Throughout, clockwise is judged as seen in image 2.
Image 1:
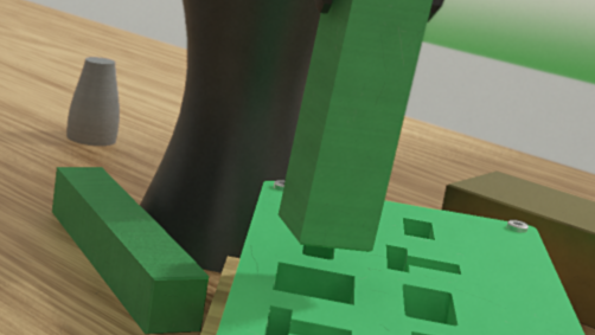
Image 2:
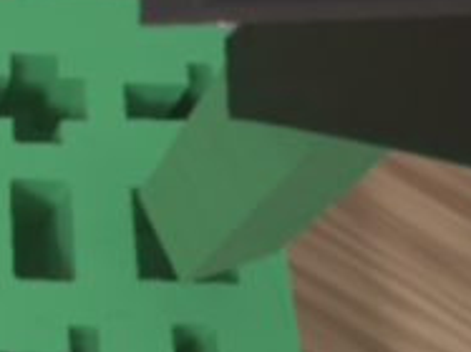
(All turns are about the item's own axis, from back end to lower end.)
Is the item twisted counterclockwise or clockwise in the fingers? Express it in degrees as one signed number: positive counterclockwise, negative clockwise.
+14
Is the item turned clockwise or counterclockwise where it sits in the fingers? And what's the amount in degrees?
14 deg counterclockwise
